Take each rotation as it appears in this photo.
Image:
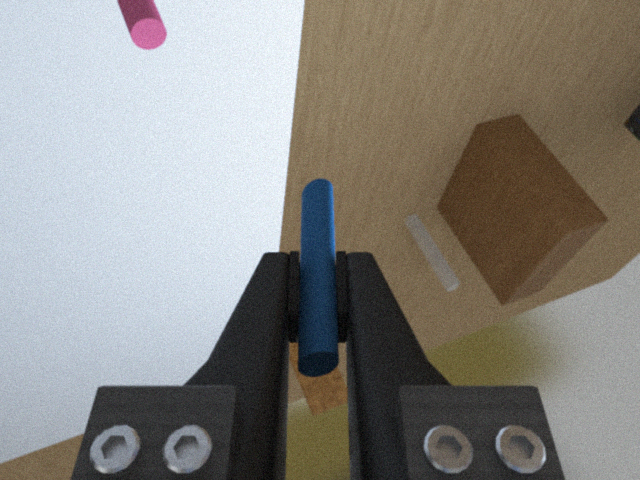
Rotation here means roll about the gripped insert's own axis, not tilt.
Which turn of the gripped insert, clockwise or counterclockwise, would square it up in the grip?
Counterclockwise

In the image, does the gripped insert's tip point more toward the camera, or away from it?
Away
